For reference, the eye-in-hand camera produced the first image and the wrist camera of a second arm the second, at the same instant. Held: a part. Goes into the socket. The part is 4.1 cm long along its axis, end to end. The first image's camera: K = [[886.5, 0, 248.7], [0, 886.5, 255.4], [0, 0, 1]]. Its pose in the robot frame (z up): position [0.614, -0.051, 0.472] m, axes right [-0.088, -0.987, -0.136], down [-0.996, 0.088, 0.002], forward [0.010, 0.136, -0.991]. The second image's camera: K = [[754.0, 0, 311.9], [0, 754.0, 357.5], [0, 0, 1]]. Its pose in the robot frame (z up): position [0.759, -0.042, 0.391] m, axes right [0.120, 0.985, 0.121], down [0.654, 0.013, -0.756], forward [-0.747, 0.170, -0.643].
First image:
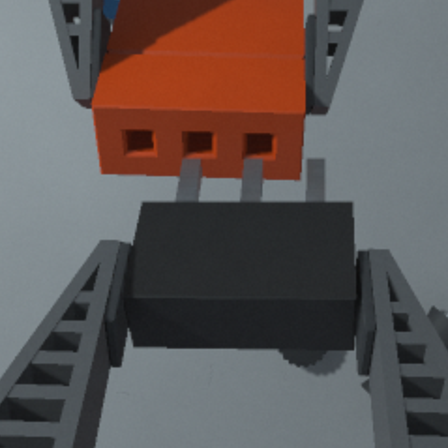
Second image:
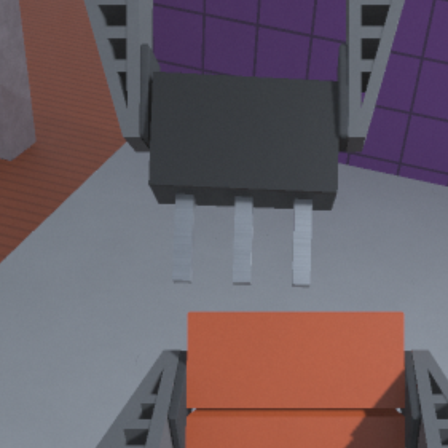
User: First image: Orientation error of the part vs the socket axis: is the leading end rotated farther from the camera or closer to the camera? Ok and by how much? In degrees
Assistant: 0°
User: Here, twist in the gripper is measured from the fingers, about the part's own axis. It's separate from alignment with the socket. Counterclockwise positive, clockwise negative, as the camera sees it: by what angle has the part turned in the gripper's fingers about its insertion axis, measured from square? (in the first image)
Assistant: 4°
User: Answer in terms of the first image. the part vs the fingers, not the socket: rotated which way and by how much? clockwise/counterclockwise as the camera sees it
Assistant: counterclockwise, 4°
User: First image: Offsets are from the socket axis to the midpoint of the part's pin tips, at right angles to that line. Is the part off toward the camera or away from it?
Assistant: toward
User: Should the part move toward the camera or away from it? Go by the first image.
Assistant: away
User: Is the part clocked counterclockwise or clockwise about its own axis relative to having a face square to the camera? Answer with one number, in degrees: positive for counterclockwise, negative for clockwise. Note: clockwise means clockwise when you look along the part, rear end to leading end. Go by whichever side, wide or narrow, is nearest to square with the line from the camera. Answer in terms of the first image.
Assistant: 7
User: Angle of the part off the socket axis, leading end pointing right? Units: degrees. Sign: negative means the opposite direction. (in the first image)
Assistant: 1
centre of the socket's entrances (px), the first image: (199, 145)
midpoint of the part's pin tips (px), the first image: (254, 165)
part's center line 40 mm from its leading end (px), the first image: (240, 321)
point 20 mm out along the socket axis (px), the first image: (191, 212)
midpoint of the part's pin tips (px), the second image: (241, 283)
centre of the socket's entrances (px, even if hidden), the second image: (296, 317)
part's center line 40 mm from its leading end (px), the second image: (247, 92)
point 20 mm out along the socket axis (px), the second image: (296, 220)
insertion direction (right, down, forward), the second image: [0.00, 1.00, -0.07]
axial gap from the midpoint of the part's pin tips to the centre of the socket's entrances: 7 mm
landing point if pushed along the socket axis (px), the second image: (241, 316)
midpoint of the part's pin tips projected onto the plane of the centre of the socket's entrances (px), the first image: (255, 144)
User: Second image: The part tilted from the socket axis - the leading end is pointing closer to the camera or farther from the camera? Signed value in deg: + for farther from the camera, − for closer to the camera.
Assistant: 0
